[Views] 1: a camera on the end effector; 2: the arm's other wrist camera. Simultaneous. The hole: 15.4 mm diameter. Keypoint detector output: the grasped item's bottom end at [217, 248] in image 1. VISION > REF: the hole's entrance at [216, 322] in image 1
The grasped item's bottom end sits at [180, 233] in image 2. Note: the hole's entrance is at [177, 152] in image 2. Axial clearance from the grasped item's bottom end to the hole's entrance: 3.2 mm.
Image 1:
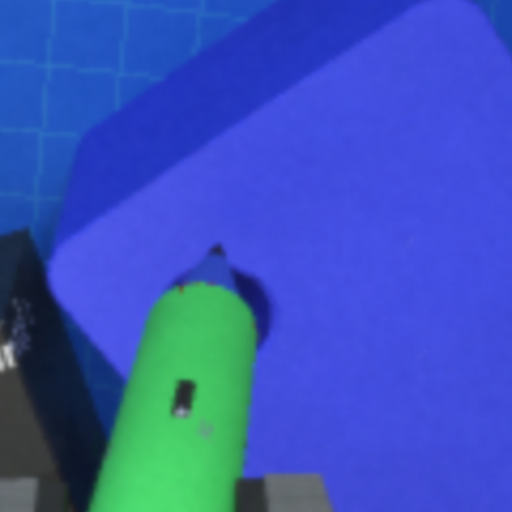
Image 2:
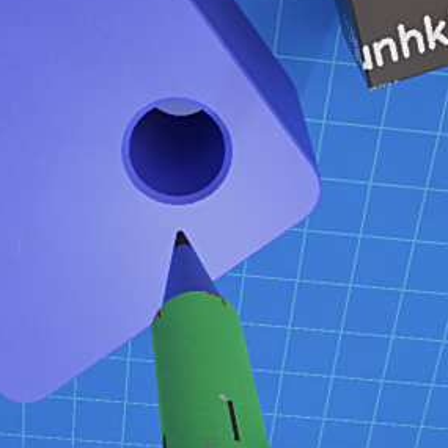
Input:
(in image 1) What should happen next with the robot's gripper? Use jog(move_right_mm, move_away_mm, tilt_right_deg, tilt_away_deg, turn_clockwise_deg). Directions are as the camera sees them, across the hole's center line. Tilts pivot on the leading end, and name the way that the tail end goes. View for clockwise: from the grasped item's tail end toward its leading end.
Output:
jog(-0.6, 12.4, 5, 4, 0)
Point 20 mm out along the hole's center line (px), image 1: [219, 392]
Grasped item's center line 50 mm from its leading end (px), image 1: [184, 417]
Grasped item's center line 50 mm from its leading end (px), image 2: [210, 419]
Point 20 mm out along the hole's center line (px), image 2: [175, 200]
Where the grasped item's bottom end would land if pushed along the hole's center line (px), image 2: [180, 226]
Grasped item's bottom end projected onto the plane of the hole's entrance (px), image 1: [217, 239]
